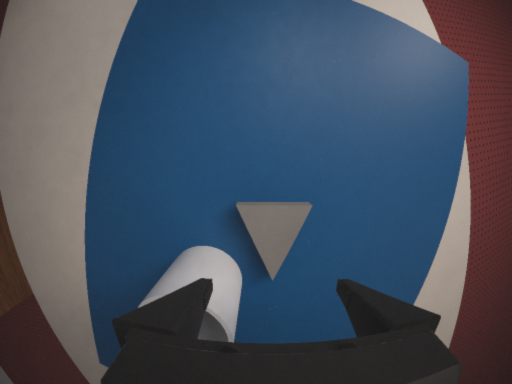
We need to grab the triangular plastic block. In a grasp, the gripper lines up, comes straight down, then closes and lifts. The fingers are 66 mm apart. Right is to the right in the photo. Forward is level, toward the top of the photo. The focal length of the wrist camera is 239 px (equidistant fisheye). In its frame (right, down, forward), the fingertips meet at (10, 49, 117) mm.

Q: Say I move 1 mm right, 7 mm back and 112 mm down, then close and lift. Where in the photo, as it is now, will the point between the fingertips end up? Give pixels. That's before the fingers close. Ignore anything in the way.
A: (270, 233)

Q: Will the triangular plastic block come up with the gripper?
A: Yes
